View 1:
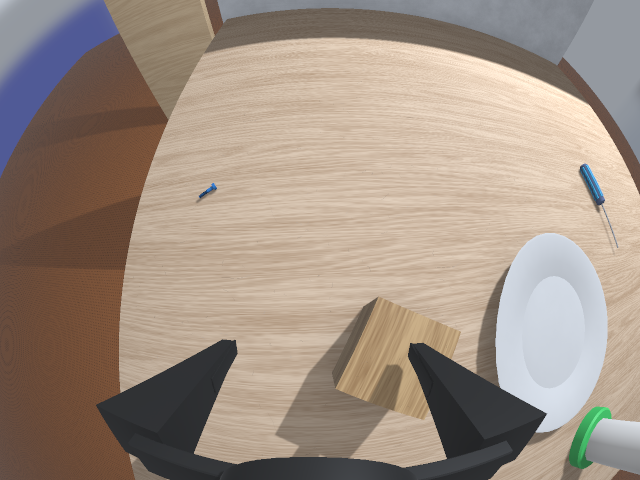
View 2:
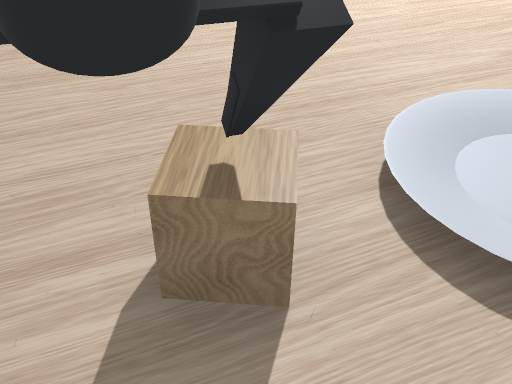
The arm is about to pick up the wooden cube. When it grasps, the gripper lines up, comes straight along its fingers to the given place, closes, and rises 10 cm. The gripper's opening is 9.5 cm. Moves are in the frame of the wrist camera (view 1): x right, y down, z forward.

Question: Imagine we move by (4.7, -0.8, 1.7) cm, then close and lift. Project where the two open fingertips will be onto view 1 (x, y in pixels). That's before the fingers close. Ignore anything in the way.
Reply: (322, 326) and (466, 320)

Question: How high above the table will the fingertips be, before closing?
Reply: 5.8 cm

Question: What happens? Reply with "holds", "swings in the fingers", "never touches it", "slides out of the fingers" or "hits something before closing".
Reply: holds
